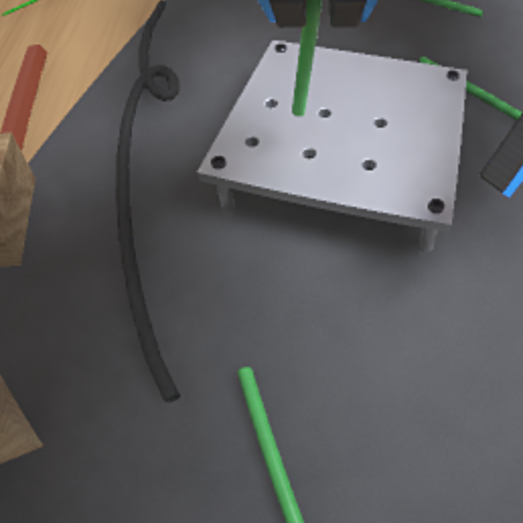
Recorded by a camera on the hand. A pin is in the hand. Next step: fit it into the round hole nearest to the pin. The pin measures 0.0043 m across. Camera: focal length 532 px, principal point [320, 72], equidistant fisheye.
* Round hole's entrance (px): [309, 153]
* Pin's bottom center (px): [298, 112]
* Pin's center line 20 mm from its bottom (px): [304, 67]
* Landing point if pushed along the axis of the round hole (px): [300, 149]
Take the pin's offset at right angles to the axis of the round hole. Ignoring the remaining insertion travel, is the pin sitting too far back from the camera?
Yes.
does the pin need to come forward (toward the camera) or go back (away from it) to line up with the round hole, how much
forward, 1.6 mm
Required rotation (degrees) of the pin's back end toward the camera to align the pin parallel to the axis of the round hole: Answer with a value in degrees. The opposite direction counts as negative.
-7
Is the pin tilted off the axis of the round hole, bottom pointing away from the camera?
Yes
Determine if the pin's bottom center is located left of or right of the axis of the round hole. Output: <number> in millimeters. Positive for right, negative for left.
-3.0
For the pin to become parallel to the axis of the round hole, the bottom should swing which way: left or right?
Right
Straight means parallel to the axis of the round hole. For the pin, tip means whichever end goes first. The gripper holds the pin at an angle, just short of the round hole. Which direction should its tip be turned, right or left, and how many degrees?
Right, 7 degrees
